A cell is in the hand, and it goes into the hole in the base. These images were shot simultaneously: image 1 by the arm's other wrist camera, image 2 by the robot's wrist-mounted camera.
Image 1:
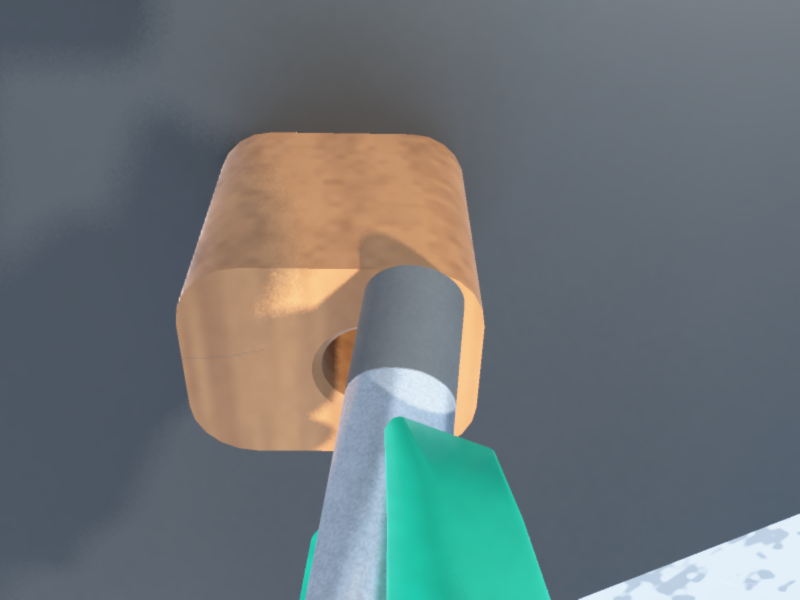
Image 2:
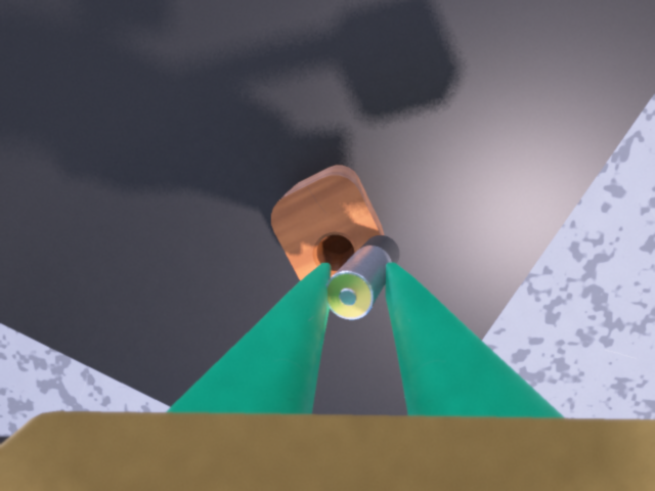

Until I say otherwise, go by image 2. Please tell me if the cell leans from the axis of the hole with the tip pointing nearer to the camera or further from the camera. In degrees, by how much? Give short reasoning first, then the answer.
Tip at (381, 253)
50 mm back along its center line: (348, 296)
If it were straight, that would be at (390, 301)
The difference has a component of 4.1 px nearer to the camera
At about 3.37 px/mm, that's 4.1 / 3.37 = 1.2 mm
Its rear end leans asin(1.2 / 50) = 1° that way, so its tip points further from the camera
Answer: further, 1 degree
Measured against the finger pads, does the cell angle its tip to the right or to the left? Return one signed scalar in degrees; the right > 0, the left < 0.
13
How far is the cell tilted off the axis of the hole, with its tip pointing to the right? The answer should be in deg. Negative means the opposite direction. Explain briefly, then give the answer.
Tip at (381, 253)
50 mm back along its center line: (348, 296)
If it were straight, that would be at (390, 301)
The difference has a component of 42.0 px to the left
At about 3.61 px/mm, that's 42.0 / 3.61 = 11.6 mm
Its rear end leans asin(11.6 / 50) = 13° that way, so its tip points to the right
Answer: 13
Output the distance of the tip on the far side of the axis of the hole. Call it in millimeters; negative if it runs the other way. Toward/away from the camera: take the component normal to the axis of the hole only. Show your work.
Image 2: tip at (381, 253), hole at (335, 254)
Image 1: tip at (414, 298), hole at (369, 371)
Let g be the gap along the axis, d the offset away from image 2's camera, and s the offset to the right in image 2
s ≈ 17.7 mm
In image 2 it looks -3.2 mm out along the axis: 0.28 g + 0.95 d - 0.17 s = -3.2
In image 1 it looks -10.3 mm out along the axis: 0.65 g + 0.31 d - 0.69 s = -10.3
Solving: g = 3.5 mm, d = -1.2 mm
Answer: -1.2
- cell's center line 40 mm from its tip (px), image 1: (377, 563)
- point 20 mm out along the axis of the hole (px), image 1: (367, 466)
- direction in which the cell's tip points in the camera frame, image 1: [0.11, -0.74, 0.66]
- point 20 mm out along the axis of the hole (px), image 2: (332, 269)
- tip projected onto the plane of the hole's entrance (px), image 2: (380, 250)
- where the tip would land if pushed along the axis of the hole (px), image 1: (413, 284)
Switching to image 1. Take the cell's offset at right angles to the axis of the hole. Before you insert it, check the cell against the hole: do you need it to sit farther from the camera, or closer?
Farther
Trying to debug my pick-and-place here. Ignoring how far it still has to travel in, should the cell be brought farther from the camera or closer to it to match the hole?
Farther
